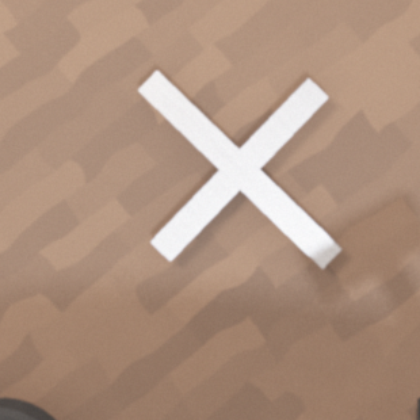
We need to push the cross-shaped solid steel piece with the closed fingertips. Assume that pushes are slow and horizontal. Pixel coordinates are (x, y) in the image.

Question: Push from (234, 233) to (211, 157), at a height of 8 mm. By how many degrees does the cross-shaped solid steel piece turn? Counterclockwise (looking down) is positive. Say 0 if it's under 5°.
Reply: -23

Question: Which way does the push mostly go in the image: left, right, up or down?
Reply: up
